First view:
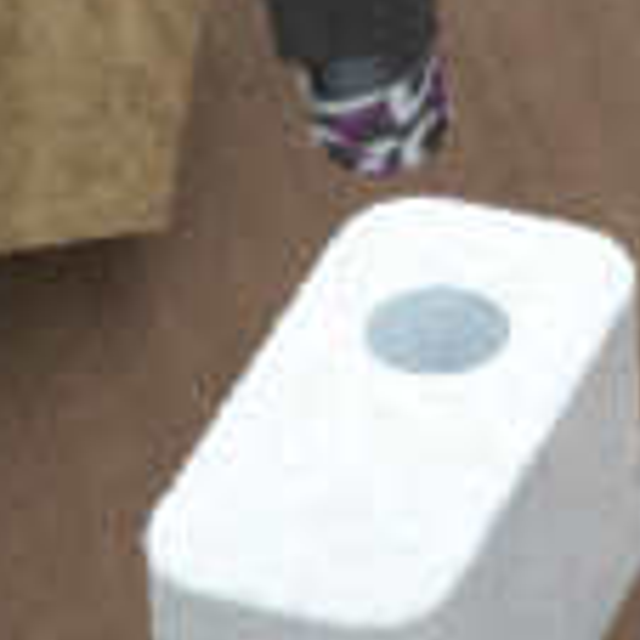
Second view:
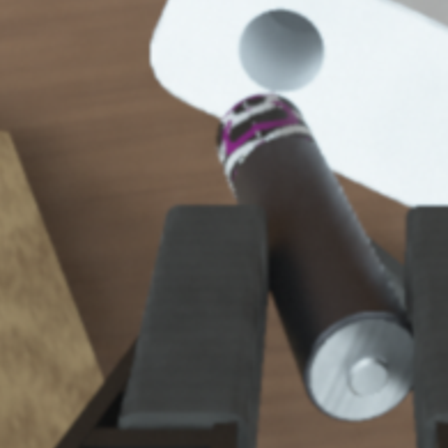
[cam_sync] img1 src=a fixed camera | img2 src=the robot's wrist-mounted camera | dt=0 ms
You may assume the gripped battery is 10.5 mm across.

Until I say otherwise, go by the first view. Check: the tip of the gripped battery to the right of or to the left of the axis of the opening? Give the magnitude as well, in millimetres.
Left, 3.1 mm
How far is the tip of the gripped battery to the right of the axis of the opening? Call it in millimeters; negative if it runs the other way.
-3.1
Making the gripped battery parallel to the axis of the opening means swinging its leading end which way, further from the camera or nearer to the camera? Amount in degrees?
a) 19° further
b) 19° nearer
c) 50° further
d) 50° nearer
b
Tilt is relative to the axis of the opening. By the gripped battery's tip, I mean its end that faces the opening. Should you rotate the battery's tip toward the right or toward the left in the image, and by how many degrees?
Toward the left, 5°
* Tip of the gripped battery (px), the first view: [381, 118]
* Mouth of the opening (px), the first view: [436, 330]
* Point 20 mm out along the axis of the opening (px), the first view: [423, 119]
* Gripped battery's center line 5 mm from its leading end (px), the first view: [373, 81]
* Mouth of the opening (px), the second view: [281, 50]
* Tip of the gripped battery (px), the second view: [260, 133]
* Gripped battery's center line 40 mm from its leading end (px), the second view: [352, 341]
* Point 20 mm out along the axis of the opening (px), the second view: [260, 106]
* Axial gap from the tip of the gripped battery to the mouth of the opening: 20.3 mm
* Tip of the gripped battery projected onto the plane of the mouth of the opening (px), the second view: [281, 73]
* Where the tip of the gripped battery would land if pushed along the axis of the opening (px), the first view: [396, 333]
